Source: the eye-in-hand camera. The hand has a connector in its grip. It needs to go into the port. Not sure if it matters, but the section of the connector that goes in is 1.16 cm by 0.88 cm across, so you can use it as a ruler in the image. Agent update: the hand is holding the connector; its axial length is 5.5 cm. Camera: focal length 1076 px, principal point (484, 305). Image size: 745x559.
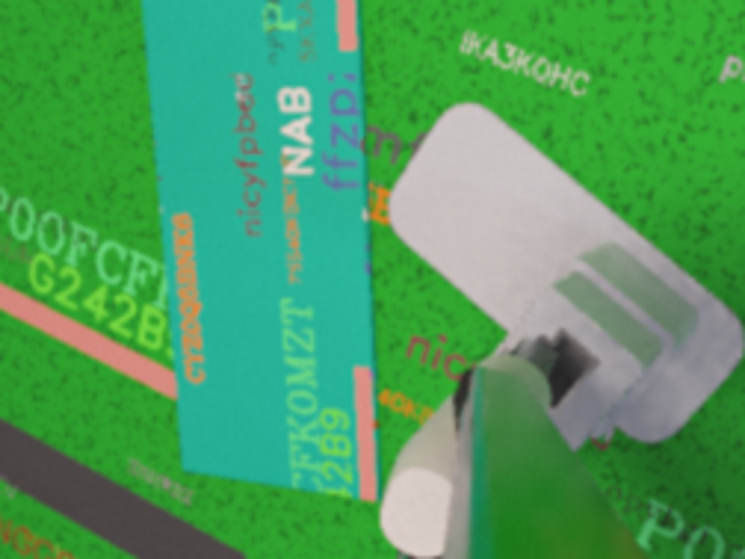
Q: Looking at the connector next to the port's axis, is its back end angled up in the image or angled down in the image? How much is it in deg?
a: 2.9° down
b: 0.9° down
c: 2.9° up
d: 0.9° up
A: a

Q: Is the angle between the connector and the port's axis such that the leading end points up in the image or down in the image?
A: Up

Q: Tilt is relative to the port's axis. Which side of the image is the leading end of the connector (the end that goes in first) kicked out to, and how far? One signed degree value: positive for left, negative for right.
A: 5.6°

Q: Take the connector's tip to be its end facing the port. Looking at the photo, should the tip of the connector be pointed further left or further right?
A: It should be pointed further right.

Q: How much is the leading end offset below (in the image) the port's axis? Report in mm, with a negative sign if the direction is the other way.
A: -2.0

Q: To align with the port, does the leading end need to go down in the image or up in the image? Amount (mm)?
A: 2.0 mm down

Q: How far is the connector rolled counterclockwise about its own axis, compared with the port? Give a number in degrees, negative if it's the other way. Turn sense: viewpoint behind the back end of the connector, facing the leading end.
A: +13.1

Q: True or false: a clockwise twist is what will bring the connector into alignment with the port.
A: True

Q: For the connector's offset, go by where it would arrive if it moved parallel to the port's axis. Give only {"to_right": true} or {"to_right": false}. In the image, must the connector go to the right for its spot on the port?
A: {"to_right": true}

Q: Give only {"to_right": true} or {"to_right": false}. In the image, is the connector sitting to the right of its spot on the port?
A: {"to_right": false}

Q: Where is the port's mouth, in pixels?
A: (558, 372)

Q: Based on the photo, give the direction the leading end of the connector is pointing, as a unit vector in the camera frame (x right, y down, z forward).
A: [0.29, -0.28, 0.92]

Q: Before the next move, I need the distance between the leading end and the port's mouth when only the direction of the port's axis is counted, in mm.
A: 7.4

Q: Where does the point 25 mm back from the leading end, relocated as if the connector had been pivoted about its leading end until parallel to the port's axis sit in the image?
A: (473, 416)

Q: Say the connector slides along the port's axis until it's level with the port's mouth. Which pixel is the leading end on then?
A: (543, 360)
